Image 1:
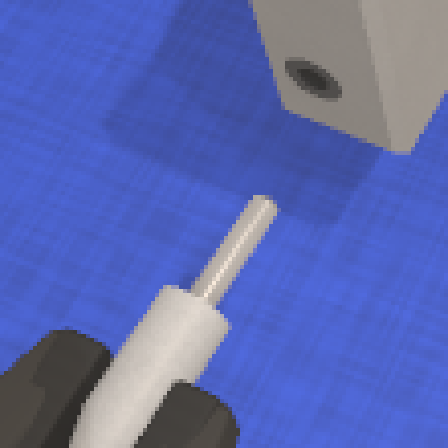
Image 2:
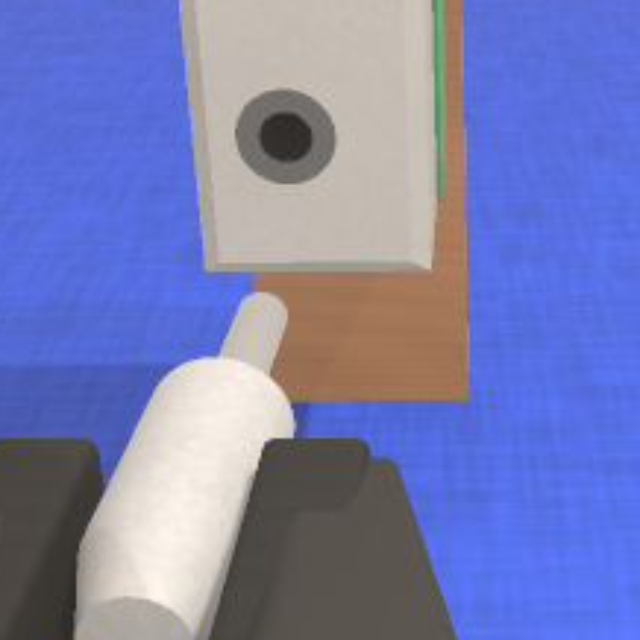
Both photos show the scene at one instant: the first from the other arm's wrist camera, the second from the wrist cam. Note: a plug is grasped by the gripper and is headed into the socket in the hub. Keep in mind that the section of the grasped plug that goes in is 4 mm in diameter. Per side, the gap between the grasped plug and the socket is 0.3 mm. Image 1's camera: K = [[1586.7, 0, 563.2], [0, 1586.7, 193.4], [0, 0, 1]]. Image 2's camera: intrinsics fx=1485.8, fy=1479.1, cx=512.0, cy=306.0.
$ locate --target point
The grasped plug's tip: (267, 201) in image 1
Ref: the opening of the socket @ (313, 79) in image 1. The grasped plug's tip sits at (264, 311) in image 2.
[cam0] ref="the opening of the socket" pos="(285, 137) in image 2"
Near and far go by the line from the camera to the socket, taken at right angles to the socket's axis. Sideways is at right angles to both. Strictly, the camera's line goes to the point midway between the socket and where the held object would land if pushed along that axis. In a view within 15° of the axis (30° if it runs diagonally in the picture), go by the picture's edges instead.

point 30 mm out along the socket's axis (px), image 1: (199, 260)
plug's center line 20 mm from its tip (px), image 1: (187, 321)
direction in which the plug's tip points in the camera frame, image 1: [0.44, -0.79, 0.43]
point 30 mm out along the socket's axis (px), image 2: (233, 278)
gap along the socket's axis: 14.9 mm
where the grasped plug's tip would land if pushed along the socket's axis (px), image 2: (286, 239)
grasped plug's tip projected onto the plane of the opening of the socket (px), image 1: (320, 116)
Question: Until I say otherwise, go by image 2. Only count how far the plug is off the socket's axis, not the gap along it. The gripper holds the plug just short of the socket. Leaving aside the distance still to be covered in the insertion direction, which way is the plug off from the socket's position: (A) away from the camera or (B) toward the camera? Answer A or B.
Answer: A
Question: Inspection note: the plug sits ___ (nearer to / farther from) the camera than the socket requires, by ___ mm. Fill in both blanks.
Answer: Farther from, 9.3 mm
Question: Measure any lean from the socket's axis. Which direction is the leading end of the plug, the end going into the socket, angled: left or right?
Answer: right
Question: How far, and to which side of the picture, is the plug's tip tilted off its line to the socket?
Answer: 2° to the right
